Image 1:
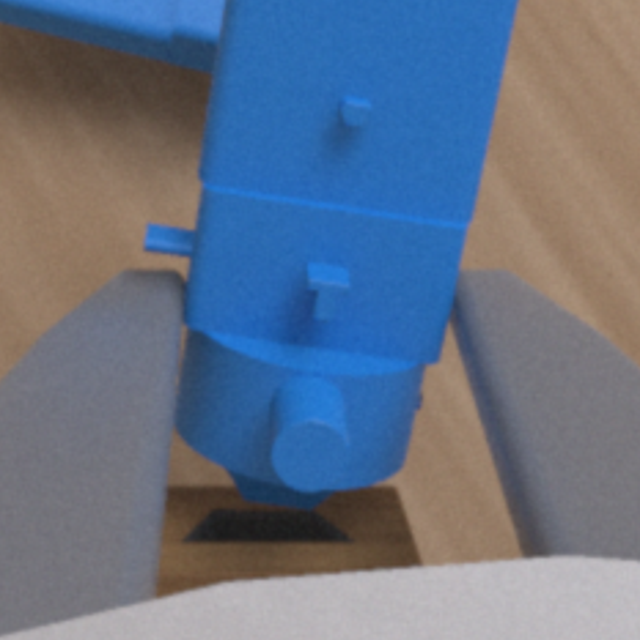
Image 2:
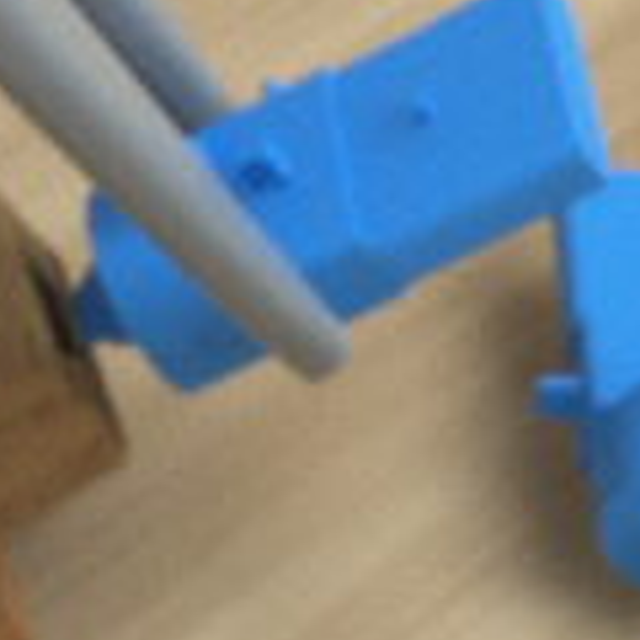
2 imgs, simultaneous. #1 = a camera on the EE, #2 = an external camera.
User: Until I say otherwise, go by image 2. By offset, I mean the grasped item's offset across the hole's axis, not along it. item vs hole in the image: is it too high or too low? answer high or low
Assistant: low

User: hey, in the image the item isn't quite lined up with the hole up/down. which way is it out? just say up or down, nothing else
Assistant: down

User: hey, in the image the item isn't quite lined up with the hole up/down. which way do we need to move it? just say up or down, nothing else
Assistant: up

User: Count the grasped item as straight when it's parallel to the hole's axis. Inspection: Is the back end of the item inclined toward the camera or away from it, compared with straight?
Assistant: The back end is inclined 5.4° toward the camera.

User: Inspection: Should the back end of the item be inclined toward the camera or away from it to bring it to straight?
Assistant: The back end should be inclined 5.4° away from the camera.

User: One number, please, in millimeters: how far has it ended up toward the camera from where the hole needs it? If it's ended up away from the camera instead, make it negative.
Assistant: -0.8 mm

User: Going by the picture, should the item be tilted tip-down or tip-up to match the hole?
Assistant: tip-down

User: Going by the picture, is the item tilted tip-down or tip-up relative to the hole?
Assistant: tip-up
